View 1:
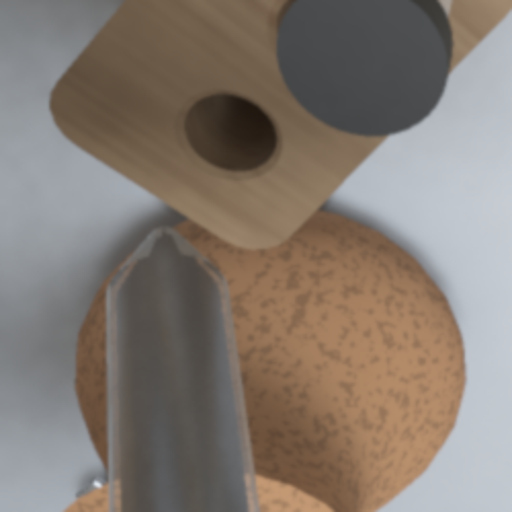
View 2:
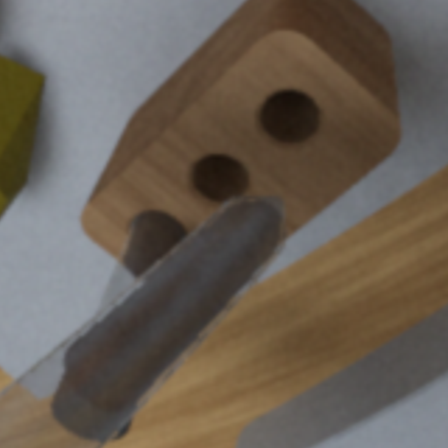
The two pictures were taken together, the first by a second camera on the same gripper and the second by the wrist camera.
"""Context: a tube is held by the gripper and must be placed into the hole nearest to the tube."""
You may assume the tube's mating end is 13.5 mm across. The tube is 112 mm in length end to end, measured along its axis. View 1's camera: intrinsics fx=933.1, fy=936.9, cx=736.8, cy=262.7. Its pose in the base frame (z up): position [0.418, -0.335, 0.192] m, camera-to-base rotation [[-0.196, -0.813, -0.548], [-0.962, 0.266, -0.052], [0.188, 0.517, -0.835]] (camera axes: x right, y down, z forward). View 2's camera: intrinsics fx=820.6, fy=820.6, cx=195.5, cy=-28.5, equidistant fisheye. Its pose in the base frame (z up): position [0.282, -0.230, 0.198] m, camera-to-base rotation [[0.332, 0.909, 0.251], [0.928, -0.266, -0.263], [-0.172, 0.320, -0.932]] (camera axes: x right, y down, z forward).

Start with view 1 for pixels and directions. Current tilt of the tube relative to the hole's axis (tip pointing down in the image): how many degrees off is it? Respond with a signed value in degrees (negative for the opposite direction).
-11
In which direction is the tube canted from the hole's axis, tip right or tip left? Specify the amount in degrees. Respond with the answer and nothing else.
left, 16°
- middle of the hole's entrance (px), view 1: [229, 136]
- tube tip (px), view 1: [164, 236]
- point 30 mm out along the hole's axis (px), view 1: [172, 222]
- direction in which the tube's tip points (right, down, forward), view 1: [-0.44, -0.63, 0.64]
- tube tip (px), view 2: [276, 203]
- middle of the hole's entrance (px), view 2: [289, 119]
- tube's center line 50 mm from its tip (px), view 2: [144, 334]
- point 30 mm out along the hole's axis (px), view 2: [278, 192]
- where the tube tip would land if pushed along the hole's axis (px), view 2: [289, 119]
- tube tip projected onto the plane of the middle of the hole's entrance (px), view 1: [230, 136]
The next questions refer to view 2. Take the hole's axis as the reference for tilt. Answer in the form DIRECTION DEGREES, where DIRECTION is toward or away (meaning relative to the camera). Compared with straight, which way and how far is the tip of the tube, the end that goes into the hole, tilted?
away 8
